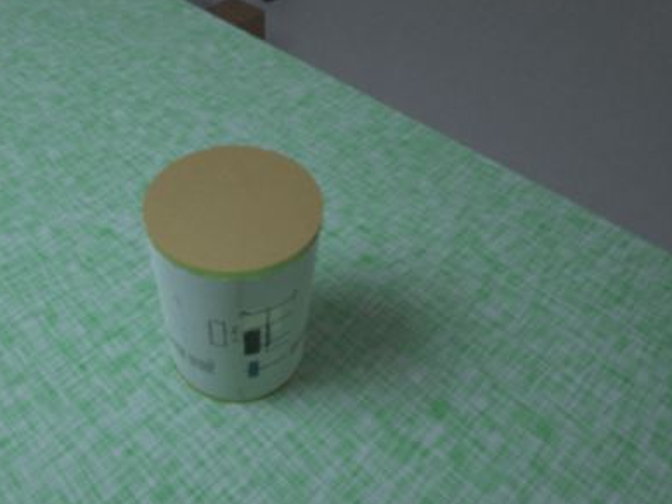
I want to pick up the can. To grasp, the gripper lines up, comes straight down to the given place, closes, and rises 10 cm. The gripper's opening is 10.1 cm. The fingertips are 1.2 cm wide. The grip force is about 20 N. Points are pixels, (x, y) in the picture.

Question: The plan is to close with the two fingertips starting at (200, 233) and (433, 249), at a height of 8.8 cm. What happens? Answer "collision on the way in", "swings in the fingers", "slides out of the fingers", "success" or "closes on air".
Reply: collision on the way in
